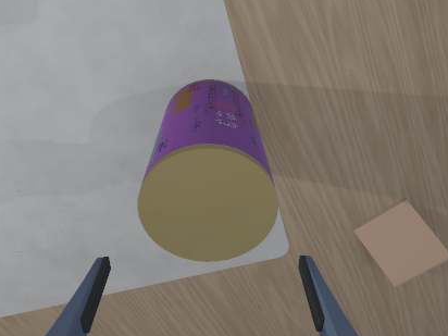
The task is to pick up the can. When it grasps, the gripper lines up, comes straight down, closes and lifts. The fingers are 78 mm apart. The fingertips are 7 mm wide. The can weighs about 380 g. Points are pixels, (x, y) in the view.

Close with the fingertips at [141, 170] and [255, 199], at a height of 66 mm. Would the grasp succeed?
Yes
